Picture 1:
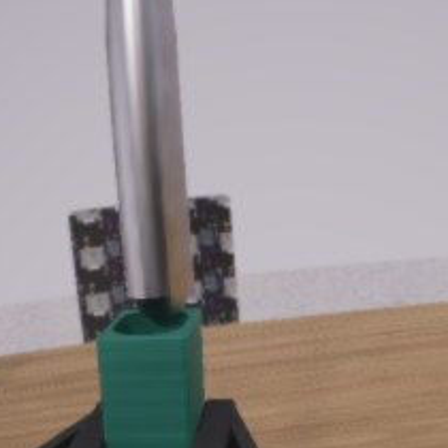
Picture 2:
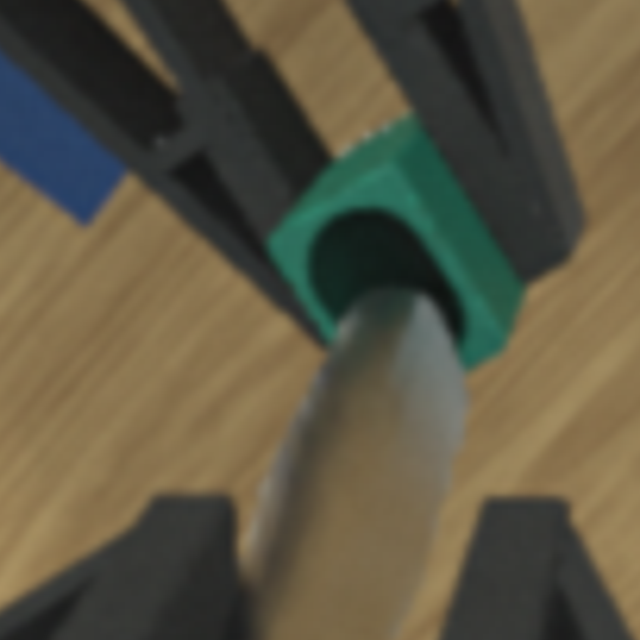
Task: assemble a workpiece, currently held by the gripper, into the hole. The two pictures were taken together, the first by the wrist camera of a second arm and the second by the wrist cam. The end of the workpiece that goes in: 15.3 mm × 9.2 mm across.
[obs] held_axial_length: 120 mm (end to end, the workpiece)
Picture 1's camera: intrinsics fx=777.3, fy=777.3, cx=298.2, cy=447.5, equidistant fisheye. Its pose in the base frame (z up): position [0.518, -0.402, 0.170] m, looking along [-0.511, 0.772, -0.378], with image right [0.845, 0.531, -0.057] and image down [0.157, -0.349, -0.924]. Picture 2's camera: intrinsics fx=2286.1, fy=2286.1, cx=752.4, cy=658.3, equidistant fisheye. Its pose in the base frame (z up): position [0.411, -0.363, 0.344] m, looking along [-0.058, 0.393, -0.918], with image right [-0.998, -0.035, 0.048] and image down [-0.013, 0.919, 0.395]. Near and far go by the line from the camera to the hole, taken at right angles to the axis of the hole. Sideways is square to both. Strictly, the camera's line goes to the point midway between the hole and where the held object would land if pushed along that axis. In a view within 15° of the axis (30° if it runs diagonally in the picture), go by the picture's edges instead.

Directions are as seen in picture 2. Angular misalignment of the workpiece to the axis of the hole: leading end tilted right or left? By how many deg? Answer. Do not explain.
left, 1°
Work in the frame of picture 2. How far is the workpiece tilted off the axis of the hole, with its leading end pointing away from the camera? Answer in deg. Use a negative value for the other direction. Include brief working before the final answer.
Leading end at (411, 355)
50 mm back along its center line: (337, 546)
If it were straight, that would be at (309, 564)
The difference has a component of 28.5 px closer to the camera
At about 13.0 px/mm, that's 28.5 / 13.0 = 2.2 mm
Its tail end leans asin(2.2 / 50) = 3° that way, so its leading end points farther from the camera
Answer: 3
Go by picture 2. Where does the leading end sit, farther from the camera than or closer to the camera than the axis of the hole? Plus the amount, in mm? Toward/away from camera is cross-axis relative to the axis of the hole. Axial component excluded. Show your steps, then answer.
Picture 2: leading end at (411, 355), hole at (386, 295)
Picture 1: leading end at (163, 311), hole at (151, 321)
Let g be the gap along the axis, d the offset away from picture 2's camera, and s the offset to the right in picture 2
s ≈ 4.6 mm
In picture 2 it looks 3.6 mm out along the axis: 0.31 g + 0.95 d - 0.03 s = 3.6
In picture 1 it looks 1.6 mm out along the axis: 0.97 g + 0.07 d + 0.21 s = 1.6
Solving: g = 0.4 mm, d = 3.8 mm
Answer: farther, 3.8 mm
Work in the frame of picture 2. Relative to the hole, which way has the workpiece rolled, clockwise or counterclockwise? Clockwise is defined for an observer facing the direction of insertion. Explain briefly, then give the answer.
Across its leading end, its midline runs from (383, 366) to (439, 345)
Matched to the hole, that would run from (385, 371) to (436, 340)
So it's rolled about 11° clockwise
Answer: clockwise
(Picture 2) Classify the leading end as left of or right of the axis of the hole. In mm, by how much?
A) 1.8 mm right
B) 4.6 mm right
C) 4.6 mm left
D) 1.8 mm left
B
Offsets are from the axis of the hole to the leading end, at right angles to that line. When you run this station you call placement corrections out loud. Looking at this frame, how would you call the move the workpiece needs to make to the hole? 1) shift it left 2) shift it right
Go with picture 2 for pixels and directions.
1
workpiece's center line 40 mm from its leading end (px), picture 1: (144, 73)
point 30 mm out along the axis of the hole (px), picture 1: (144, 135)
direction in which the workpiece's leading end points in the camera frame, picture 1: [0.05, 0.92, 0.39]
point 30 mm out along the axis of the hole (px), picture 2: (326, 398)
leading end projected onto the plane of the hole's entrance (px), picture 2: (411, 354)
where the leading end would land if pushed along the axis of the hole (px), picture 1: (163, 313)
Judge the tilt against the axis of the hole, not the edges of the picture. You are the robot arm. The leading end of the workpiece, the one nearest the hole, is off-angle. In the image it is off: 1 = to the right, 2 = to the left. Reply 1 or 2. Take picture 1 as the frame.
1
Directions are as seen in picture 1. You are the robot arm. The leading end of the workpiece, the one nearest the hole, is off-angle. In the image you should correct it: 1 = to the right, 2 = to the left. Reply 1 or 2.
2
